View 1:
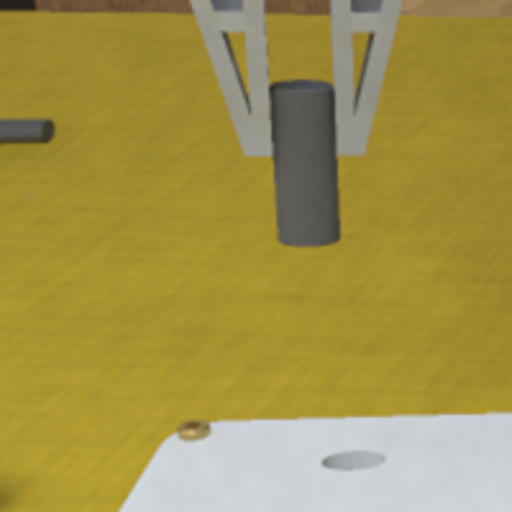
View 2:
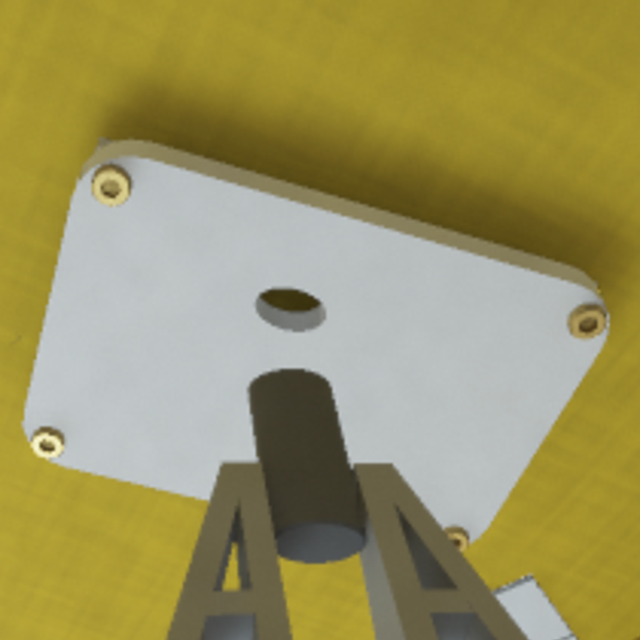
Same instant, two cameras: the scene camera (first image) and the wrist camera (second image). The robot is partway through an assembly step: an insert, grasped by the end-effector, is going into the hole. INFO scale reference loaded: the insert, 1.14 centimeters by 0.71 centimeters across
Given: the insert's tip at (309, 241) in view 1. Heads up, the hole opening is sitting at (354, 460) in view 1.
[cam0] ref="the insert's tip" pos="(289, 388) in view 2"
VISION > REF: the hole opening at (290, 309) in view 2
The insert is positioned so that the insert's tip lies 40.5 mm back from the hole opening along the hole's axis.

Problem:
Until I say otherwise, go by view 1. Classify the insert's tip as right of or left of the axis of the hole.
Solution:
Left

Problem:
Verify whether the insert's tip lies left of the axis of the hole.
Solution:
Yes

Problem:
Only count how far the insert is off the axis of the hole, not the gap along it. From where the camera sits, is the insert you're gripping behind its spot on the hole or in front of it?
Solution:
Behind

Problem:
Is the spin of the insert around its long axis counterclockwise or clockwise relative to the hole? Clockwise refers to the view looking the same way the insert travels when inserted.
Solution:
Counterclockwise

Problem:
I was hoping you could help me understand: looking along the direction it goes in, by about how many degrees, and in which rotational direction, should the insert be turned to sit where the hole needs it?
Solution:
13.0° clockwise

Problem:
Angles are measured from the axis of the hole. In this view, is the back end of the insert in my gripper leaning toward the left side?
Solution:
No

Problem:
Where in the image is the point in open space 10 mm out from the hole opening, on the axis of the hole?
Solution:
(347, 413)

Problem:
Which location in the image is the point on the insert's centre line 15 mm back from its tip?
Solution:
(305, 164)

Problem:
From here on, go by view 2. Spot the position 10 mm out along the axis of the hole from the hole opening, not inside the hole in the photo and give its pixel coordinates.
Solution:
(292, 342)

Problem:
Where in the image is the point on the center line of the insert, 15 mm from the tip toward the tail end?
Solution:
(303, 460)

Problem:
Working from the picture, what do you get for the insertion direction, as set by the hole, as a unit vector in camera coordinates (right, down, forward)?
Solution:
[0.02, -0.67, 0.74]

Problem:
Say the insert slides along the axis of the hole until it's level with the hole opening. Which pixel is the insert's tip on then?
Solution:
(282, 242)

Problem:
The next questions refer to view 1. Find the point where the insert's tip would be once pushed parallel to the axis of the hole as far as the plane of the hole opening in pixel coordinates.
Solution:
(337, 434)
